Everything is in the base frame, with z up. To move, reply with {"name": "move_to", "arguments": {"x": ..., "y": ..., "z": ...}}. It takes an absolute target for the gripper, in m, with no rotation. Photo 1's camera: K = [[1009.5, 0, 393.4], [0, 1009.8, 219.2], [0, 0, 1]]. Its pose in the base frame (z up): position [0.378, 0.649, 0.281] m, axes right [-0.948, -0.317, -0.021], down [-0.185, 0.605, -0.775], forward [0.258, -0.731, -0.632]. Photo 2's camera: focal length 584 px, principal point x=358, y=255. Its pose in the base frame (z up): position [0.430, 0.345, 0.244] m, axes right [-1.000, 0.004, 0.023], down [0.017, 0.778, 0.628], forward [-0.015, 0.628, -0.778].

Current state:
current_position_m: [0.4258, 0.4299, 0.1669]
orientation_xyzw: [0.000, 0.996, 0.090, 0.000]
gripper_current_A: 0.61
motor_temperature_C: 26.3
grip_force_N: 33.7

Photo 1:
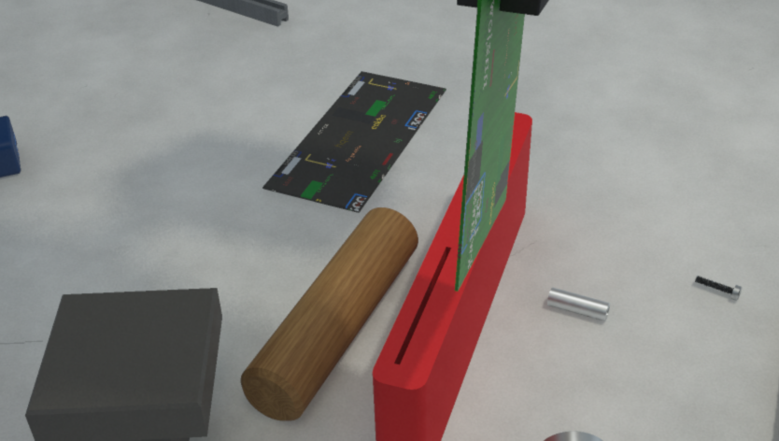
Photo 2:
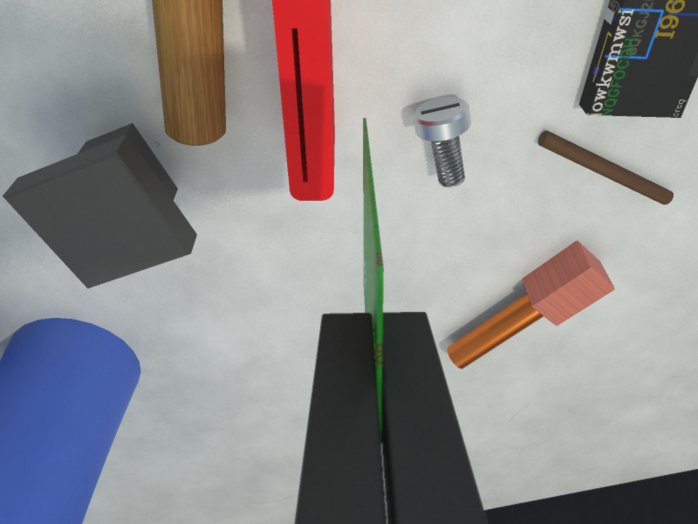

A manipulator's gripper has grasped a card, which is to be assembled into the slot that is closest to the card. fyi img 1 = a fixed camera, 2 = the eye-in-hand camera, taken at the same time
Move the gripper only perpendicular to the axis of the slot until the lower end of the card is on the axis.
{"name": "move_to", "arguments": {"x": 0.4462, "y": 0.4176, "z": 0.1669}}
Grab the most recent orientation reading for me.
[0.000, 0.996, 0.090, 0.000]
